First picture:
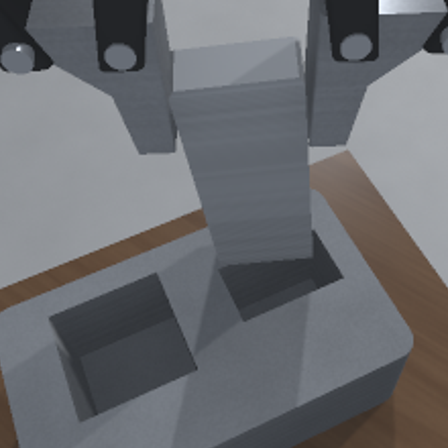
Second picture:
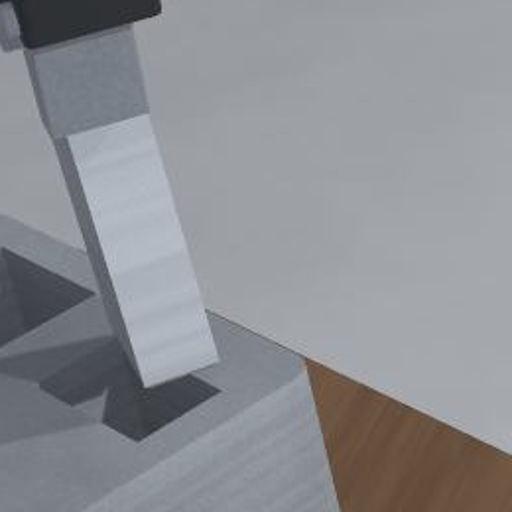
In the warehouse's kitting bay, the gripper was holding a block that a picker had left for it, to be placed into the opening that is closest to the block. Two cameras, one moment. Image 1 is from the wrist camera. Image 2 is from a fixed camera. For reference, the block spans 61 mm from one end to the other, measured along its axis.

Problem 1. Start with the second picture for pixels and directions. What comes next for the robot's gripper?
Swing the block's upper end 3 deg closer to the camera, pivoting on its lower end. Turn it 22 deg counterclockwise, as seen from its upper end. Shift the block 7.3 mm left and 4.1 mm closer to the camera. Then push it straight in.
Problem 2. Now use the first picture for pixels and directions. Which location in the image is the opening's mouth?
[280, 273]
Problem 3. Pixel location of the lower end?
[265, 243]
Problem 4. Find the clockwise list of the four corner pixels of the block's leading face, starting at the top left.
[223, 230], [305, 222], [309, 256], [224, 264]
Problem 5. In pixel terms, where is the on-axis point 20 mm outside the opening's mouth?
[278, 231]
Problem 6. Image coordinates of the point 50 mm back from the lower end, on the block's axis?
[242, 108]
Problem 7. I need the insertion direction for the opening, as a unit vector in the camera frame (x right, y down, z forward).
[0.06, 0.53, 0.84]
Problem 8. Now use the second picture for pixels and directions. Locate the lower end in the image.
[165, 348]
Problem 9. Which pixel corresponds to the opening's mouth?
[126, 388]
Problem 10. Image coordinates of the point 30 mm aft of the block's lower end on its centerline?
[114, 179]
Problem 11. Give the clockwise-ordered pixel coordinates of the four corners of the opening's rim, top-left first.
[33, 385], [117, 337], [222, 390], [137, 442]
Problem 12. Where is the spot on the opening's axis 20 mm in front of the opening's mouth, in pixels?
[95, 279]
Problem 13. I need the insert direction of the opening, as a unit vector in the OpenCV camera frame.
[0.11, 0.84, 0.54]
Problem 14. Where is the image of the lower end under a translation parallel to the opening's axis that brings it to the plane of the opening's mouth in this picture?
[169, 362]
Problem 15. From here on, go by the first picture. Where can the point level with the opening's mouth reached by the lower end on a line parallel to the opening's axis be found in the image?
[265, 248]
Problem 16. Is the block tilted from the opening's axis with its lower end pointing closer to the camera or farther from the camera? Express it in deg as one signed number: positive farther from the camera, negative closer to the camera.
1
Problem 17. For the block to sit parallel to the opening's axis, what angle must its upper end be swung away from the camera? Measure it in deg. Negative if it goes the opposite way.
1
